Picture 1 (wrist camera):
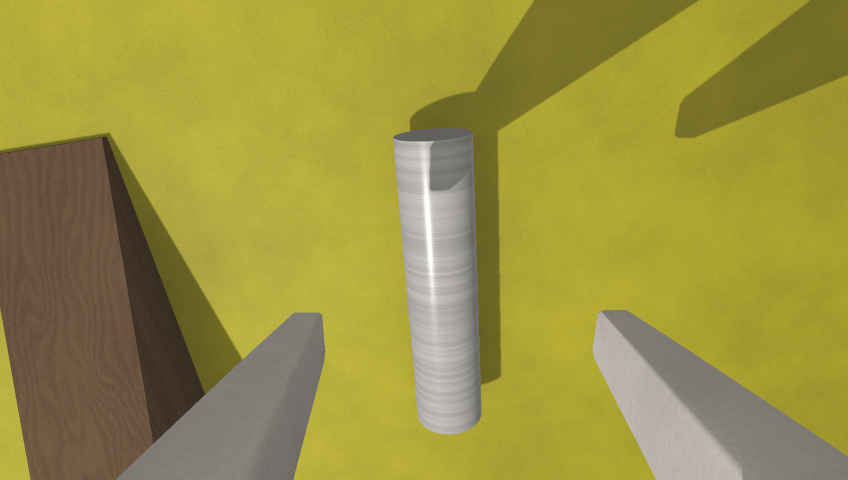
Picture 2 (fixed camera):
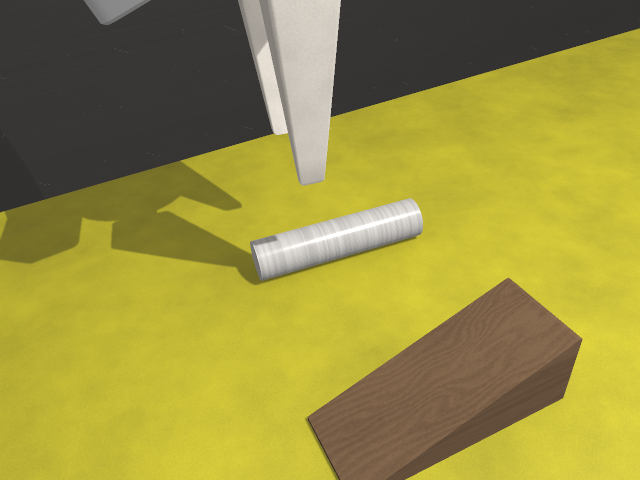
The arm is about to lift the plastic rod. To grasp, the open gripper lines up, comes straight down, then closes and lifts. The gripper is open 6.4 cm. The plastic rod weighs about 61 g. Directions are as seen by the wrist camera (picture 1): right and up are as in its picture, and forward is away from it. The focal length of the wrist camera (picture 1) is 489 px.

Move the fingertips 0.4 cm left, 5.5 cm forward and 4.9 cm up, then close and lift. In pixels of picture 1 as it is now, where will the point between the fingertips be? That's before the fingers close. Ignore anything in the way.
(437, 160)

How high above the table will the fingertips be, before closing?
1.3 cm

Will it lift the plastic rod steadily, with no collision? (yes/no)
yes
